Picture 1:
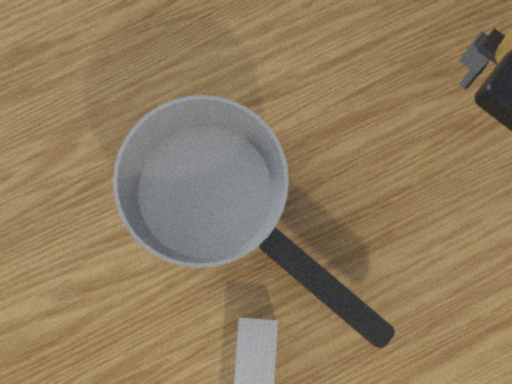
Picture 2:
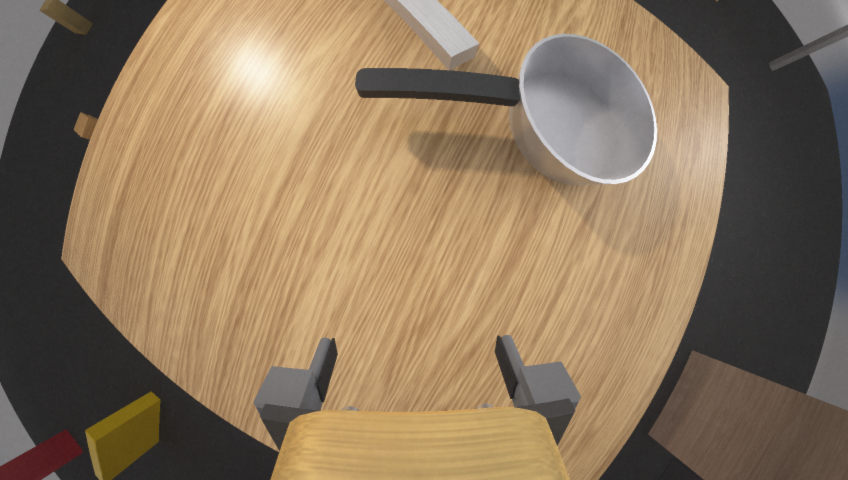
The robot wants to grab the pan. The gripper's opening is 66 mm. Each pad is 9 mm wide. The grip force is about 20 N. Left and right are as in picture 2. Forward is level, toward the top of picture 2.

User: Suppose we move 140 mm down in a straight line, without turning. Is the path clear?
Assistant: Yes.
